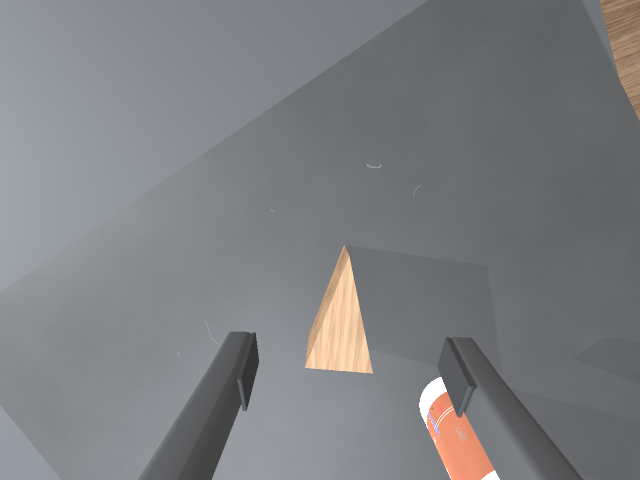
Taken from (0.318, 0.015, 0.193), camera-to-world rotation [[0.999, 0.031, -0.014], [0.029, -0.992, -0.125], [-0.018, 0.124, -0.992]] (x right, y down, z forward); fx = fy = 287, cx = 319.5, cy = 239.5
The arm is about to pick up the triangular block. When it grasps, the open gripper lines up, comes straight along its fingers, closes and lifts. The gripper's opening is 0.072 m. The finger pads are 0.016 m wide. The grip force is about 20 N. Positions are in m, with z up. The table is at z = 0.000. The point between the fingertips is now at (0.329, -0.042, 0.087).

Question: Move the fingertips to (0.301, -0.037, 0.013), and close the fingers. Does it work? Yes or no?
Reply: No

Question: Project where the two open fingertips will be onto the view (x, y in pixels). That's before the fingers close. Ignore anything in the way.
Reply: (241, 282) and (352, 285)

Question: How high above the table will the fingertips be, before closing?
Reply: 0.013 m

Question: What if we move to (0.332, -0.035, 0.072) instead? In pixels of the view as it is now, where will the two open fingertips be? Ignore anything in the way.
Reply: (272, 316) and (436, 320)

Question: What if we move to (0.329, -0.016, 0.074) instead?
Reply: (265, 277) and (434, 280)

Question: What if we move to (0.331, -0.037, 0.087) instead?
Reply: (261, 336) and (446, 341)
